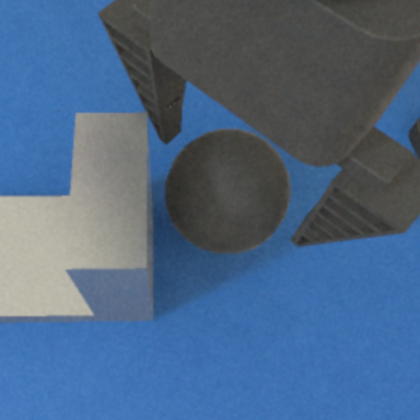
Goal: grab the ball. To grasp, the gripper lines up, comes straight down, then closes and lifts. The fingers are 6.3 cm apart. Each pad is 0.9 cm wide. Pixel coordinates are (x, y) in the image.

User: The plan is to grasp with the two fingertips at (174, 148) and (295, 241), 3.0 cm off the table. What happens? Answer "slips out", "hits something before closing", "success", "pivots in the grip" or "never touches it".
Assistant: success
